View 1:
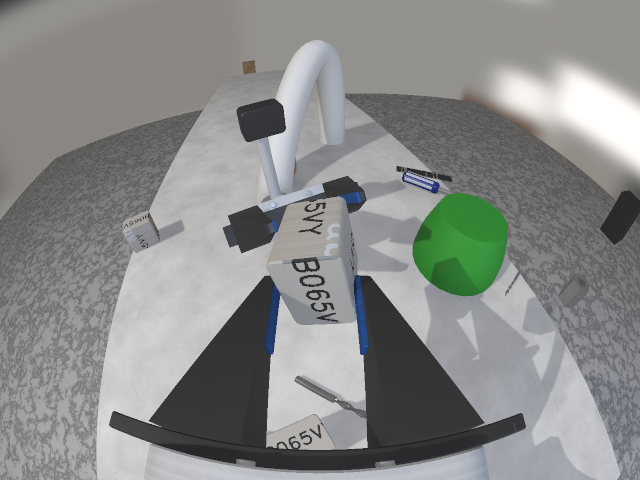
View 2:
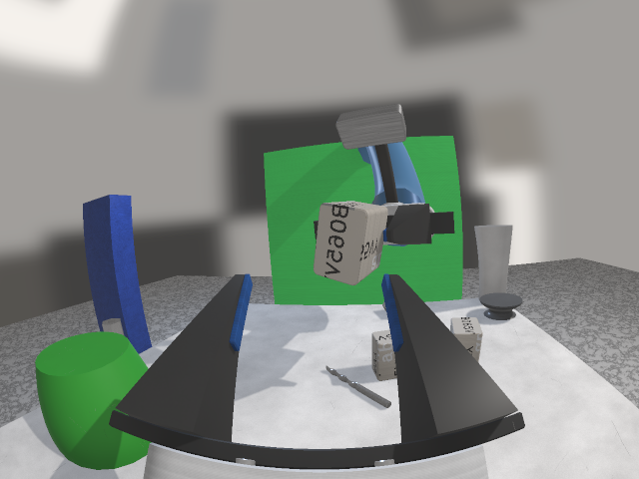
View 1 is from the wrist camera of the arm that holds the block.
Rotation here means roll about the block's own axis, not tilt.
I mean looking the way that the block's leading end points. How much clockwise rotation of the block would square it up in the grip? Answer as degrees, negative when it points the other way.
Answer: +14
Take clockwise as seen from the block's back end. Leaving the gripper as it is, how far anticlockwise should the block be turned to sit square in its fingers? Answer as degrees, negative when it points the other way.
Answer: -14
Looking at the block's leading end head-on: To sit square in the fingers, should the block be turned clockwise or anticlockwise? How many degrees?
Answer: Anticlockwise, 14°
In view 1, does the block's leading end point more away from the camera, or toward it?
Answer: Away
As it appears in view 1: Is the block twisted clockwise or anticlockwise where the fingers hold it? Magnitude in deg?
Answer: Anticlockwise, 14°
